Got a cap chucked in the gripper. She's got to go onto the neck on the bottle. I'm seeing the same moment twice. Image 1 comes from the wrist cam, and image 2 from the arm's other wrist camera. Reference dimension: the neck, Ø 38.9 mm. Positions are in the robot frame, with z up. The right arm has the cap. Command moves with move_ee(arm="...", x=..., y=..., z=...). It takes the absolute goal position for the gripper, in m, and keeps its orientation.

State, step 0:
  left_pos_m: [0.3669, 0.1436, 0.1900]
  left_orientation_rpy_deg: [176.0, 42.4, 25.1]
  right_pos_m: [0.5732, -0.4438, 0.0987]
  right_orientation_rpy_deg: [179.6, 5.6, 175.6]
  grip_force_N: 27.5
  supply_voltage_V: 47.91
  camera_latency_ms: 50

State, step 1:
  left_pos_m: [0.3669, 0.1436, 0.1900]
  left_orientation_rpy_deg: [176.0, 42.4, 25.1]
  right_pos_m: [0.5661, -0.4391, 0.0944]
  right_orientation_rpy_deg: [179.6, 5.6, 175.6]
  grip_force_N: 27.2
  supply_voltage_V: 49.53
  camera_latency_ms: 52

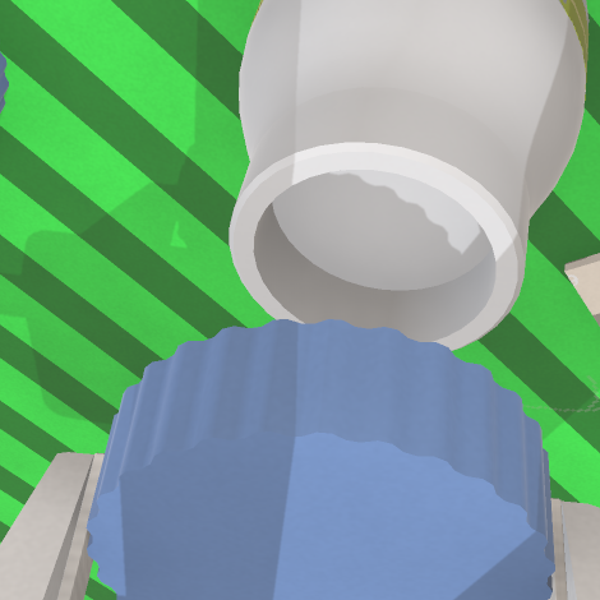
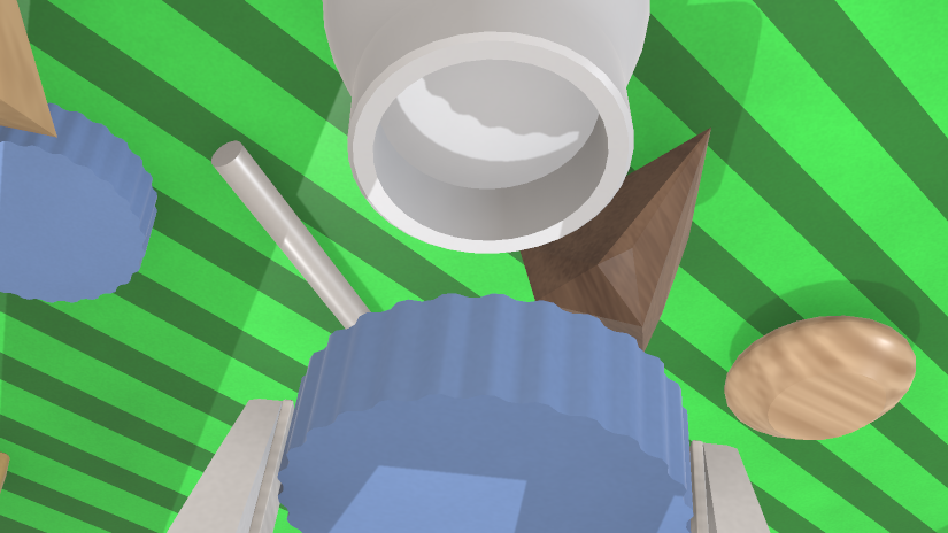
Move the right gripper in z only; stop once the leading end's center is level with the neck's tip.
move_ee(arm="right", x=0.5661, y=-0.4391, z=0.0563)
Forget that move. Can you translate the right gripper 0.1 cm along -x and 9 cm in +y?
move_ee(arm="right", x=0.5651, y=-0.3491, z=0.0944)
